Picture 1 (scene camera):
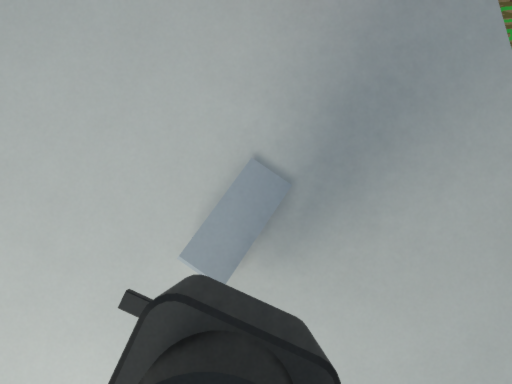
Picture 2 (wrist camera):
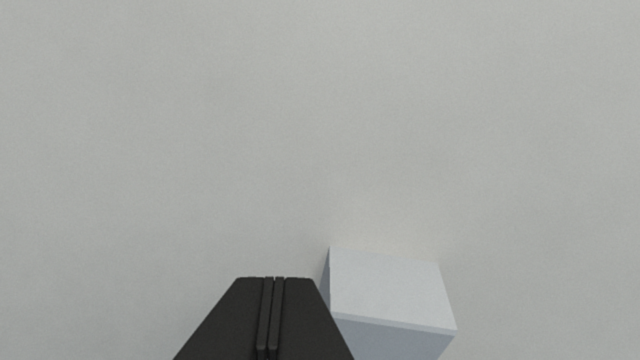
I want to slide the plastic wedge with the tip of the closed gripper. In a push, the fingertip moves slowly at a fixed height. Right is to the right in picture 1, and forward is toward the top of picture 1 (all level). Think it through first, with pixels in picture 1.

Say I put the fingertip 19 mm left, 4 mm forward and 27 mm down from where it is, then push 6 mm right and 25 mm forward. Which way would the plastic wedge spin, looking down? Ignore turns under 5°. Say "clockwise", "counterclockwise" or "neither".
Center of mass: (228, 233)
Path: (207, 301) to (216, 263)
Looking along the push, its line passes 3 mm left of the center of mass.
That leaves almost no lever to turn it.
Answer: neither
